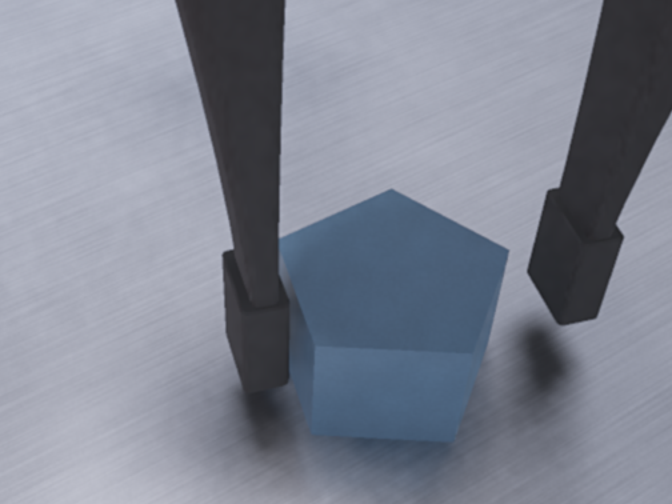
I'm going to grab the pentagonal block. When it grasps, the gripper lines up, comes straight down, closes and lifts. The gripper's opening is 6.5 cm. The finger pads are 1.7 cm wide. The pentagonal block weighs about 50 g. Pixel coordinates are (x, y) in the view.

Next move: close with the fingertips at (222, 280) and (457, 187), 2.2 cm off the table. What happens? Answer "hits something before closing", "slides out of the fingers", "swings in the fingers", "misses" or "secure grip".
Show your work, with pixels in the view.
Way in: clear.
The fingers overlap it by 0.9 cm from their tips.
Width at the pads: 3.5 cm
Once gripped, the pads press on it about 20° from head-on.
Weight: about 50 g
Center of mass: (387, 319), 2.0 cm horizontally from the middle of where it's gripped
The pads can hold that.
Answer: secure grip
